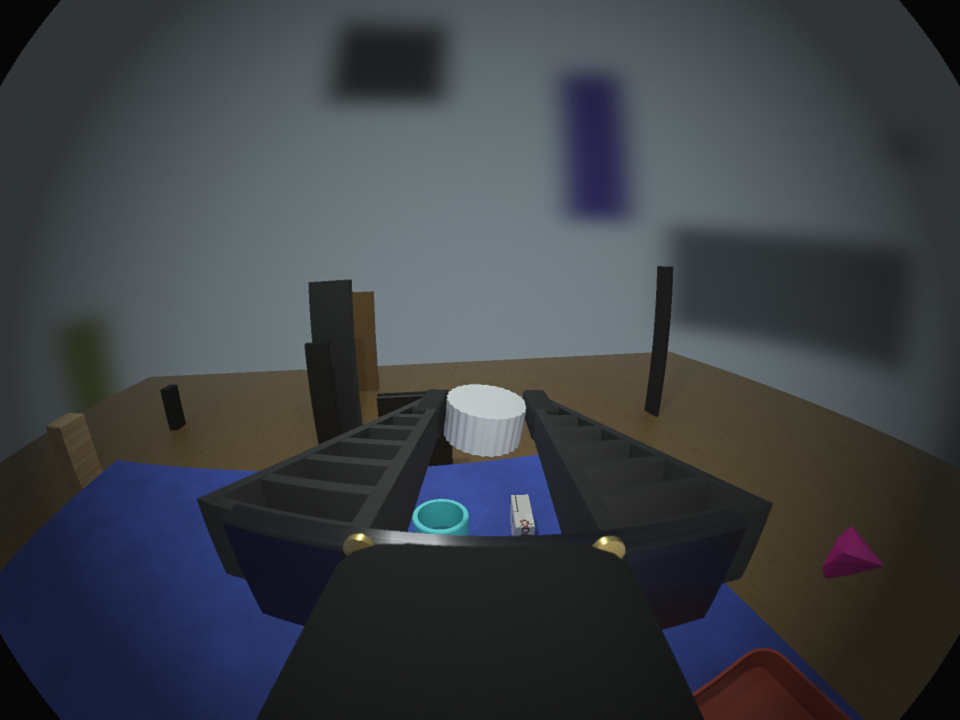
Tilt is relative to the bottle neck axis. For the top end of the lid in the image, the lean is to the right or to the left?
right
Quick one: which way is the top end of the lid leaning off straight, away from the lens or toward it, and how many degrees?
Toward the lens, 5°
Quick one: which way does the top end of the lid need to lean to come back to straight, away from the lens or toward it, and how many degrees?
Away from the lens, 5°
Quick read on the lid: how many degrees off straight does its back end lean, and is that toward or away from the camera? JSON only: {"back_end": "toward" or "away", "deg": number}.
{"back_end": "toward", "deg": 5}
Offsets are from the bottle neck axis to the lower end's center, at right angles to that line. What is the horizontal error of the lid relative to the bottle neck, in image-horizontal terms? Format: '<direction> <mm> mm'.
right 21 mm
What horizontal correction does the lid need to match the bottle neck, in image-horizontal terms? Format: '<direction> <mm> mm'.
left 21 mm
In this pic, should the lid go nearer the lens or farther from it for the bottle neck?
Nearer
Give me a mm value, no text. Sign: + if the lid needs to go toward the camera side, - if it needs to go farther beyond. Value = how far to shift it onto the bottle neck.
3
